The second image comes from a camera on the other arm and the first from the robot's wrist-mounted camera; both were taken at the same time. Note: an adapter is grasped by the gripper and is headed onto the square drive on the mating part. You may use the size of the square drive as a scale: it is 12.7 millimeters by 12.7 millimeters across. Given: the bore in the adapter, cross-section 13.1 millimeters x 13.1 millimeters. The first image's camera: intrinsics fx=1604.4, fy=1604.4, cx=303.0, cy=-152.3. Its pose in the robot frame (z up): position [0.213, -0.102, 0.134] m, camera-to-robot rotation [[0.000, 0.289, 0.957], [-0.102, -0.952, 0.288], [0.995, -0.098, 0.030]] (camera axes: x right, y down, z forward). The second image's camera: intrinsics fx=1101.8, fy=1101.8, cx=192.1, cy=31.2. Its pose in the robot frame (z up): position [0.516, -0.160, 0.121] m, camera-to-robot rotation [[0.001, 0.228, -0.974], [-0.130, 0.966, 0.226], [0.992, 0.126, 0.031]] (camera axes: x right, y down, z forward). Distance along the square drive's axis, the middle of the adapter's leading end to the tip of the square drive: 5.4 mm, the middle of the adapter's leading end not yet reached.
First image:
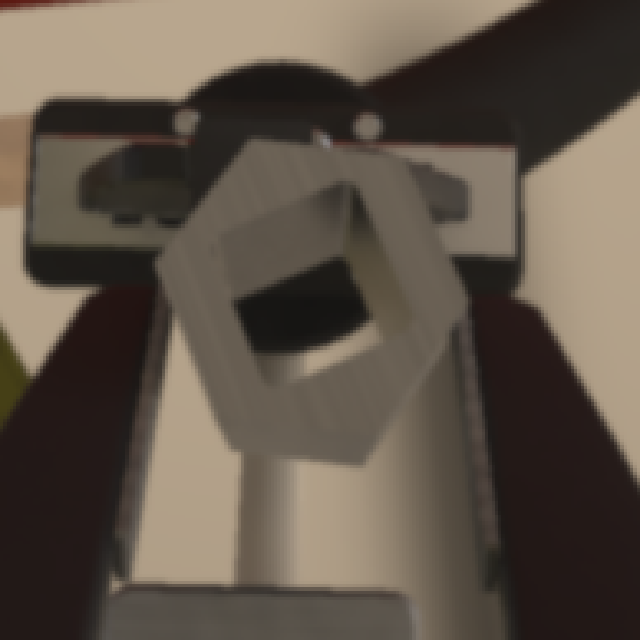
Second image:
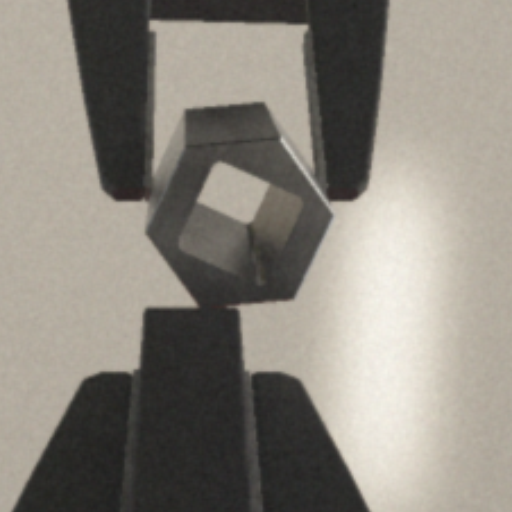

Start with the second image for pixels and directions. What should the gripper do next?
Tilt the adapter's back end 11° towards the camera, pivoting on its leading end. Roll it 25° clockwise, as seen from its back end. Shift the adapter 7.1 mm left and 15.2 mm away from the camera. Then push it straight on.
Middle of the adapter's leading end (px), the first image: [310, 340]
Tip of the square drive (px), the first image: [252, 180]
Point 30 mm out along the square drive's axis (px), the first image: [241, 168]
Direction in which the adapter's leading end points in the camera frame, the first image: [0.00, 0.43, 0.90]
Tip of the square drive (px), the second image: [191, 349]
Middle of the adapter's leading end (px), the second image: [240, 223]
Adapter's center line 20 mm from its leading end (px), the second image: [233, 189]
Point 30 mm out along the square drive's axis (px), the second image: [191, 244]
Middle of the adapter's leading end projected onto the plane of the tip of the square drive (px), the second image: [242, 242]
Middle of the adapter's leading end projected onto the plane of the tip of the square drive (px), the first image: [310, 337]
